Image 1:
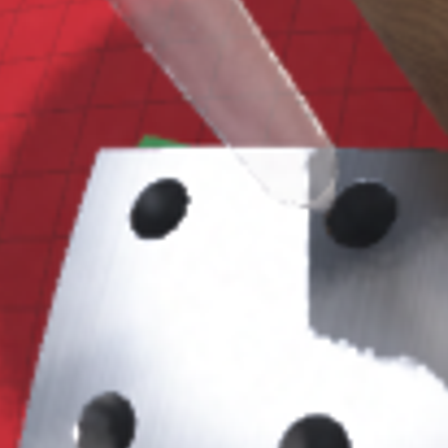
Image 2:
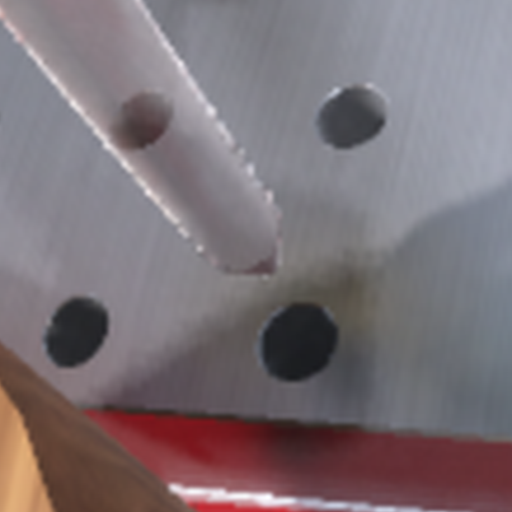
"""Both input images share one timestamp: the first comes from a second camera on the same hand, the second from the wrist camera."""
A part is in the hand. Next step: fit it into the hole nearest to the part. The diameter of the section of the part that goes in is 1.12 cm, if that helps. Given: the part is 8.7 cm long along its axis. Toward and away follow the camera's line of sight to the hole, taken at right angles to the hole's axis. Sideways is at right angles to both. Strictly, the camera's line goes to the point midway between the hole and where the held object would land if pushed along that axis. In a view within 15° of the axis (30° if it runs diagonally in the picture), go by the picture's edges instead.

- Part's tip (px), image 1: (324, 202)
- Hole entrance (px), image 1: (360, 213)
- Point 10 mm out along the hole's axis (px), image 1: (340, 184)
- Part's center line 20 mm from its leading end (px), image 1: (272, 132)
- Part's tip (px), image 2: (268, 266)
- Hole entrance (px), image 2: (296, 341)
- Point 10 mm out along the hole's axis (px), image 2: (272, 313)
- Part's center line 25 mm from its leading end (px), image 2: (195, 172)
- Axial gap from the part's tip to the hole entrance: 14.2 mm
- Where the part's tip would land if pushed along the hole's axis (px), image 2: (302, 309)
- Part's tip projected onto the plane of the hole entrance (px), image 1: (355, 242)

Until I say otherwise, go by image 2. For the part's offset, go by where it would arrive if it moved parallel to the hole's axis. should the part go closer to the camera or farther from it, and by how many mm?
closer to the camera, 3.6 mm

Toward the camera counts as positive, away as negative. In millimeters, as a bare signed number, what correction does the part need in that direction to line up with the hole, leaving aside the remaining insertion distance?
3.6
